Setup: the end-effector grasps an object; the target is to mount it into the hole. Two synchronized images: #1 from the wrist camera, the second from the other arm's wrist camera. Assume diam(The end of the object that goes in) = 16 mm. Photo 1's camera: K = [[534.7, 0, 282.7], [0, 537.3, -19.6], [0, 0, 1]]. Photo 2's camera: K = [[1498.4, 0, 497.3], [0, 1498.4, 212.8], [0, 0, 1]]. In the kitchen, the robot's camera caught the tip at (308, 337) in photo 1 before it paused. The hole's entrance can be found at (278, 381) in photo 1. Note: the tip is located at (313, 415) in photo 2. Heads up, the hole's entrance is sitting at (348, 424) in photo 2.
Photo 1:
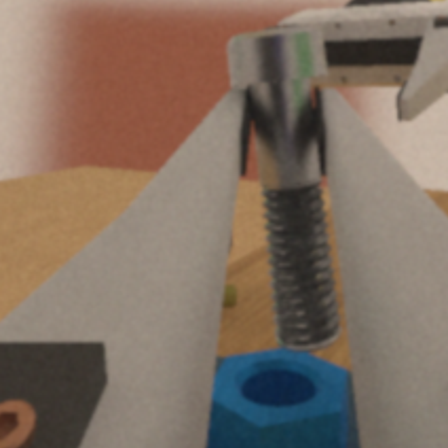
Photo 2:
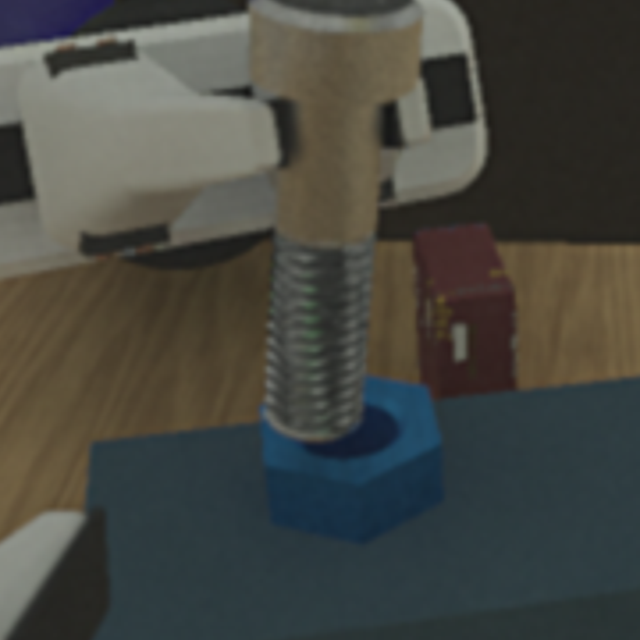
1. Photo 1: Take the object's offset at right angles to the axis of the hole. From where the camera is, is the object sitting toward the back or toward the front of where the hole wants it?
back
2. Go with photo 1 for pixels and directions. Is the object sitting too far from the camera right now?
Yes
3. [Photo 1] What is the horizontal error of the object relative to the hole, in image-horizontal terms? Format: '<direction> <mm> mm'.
right 7 mm
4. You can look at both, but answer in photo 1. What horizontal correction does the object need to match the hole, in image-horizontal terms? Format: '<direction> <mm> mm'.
left 7 mm
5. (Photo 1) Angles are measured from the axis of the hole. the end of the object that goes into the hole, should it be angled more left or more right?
left
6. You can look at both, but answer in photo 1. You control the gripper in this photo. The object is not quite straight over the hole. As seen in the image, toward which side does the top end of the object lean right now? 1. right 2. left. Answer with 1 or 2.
2
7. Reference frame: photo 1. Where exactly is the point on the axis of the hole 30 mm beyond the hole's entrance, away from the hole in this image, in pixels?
(279, 235)
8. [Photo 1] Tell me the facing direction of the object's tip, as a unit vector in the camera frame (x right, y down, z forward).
[0.12, 0.97, -0.20]
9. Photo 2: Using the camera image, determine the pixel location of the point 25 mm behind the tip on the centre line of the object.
(321, 279)
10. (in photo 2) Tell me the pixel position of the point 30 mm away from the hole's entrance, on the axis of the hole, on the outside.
(336, 269)
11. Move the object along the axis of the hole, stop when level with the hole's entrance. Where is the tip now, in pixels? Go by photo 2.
(316, 450)
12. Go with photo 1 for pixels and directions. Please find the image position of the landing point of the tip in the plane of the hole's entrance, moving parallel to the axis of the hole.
(309, 370)
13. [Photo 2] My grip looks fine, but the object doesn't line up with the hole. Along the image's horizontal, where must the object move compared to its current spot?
To the right of it.
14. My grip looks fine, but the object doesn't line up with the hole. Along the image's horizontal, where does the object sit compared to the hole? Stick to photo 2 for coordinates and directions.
To the left of it.
